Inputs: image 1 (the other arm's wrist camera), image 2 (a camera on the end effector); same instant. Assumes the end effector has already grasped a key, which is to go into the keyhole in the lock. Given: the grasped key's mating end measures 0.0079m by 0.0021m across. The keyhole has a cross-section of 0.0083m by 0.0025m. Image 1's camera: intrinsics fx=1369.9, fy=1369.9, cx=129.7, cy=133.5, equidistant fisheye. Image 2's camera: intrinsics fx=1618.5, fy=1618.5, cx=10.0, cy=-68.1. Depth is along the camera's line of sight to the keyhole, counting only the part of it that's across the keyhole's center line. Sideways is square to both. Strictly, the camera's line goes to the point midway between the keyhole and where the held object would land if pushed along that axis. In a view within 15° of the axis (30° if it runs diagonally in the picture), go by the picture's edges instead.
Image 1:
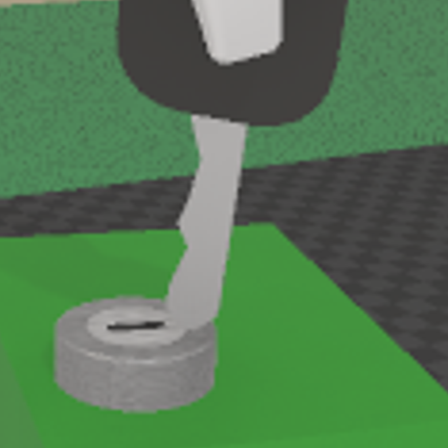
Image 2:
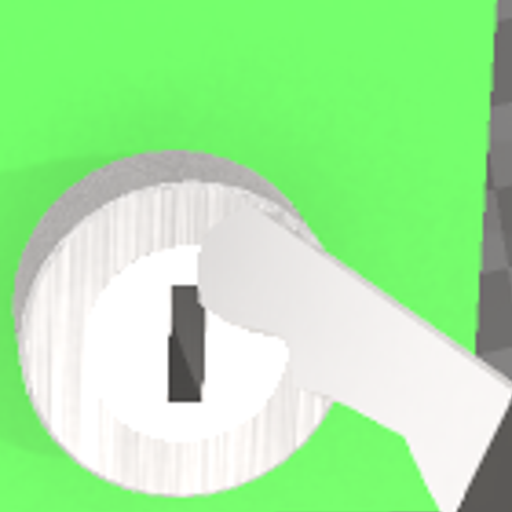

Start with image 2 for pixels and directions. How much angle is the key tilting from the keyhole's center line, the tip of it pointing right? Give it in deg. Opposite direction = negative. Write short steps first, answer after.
Tip at (215, 248)
30 mm back along its center line: (462, 447)
If it were straight, that would be at (328, 462)
The difference has a component of 130.1 px right
At about 20.43 px/mm, that's 130.1 / 20.43 = 6.4 mm
Its tail end leans asin(6.4 / 30) = 12° that way, so its tip points left
Final answer: -12

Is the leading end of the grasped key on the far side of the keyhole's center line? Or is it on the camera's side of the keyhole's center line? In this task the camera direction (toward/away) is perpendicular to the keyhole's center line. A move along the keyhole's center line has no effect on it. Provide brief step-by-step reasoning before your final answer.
Image 2: tip at (215, 248), keyhole at (186, 344)
Image 1: tip at (187, 324), keyhole at (136, 326)
Let g be the gap along the axis, d the offset away from image 2's camera, and s the offset to the right in image 2
s ≈ 4.5 mm
In image 2 it looks -5.0 mm out along the axis: 0.42 g + 0.91 d - 0.04 s = -5.0
In image 1 it looks 0.5 mm out along the axis: 0.92 g - 0.26 d - 0.3 s = 0.5
Solving: g = 0.5 mm, d = -5.5 mm
Final answer: Camera's side

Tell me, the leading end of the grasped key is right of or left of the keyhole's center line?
Right

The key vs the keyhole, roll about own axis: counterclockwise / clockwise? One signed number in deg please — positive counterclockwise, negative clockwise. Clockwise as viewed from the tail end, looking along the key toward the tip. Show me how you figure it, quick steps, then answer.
Across its tip, its midline runs from (208, 264) to (223, 232)
Matched to the keyhole, that would run from (215, 265) to (216, 231)
So it's rolled about 27° clockwise
Final answer: -27
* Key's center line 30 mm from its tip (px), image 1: (214, 136)
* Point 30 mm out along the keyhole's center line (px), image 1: (143, 119)
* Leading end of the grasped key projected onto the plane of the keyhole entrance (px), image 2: (214, 245)
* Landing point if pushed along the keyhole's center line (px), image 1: (187, 327)

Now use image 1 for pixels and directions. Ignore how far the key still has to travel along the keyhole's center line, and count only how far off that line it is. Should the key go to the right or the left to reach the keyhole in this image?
The left

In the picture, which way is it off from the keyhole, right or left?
right
